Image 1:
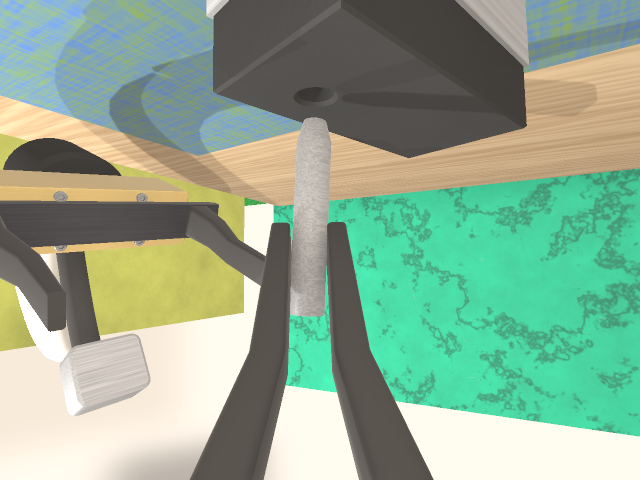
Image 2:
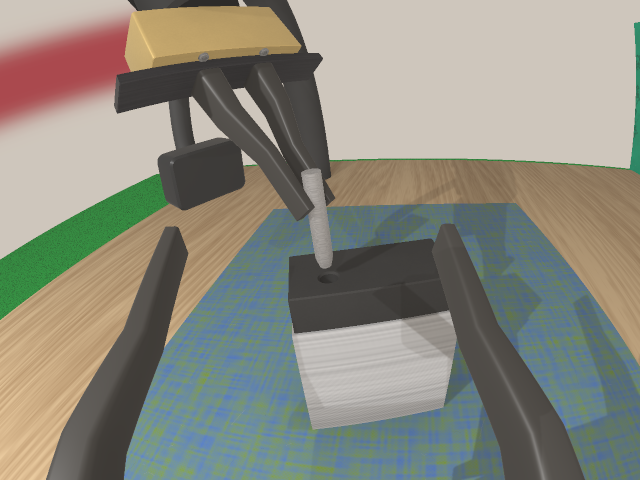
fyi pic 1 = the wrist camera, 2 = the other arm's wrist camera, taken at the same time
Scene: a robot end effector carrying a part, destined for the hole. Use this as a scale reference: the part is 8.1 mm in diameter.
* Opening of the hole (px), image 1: (315, 97)
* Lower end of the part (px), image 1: (315, 122)
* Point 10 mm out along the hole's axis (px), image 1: (316, 138)
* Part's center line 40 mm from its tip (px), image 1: (307, 293)
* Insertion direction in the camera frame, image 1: [-0.01, -1.00, 0.08]
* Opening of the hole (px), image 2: (328, 277)
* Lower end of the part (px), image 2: (325, 265)
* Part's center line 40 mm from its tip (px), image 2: (312, 182)
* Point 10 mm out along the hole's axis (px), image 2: (326, 258)
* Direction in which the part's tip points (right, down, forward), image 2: [0.14, 0.88, 0.46]
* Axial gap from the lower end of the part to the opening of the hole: 6.3 mm
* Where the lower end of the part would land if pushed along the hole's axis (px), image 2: (327, 276)
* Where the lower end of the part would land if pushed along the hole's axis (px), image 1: (314, 96)
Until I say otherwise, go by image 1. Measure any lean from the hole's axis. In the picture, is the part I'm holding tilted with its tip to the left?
No
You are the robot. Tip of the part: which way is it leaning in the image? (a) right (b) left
a
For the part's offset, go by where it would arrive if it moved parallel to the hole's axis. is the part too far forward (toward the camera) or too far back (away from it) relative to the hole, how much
too far forward, 0.9 mm
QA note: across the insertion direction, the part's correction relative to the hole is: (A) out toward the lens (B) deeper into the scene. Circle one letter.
B
